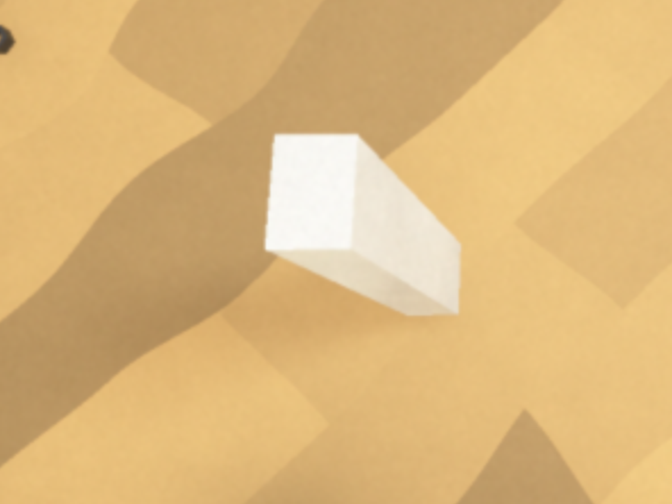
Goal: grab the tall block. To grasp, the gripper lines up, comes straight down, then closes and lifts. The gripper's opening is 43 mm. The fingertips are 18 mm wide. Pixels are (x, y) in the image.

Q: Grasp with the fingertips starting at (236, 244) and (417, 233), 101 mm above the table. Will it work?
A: Yes.
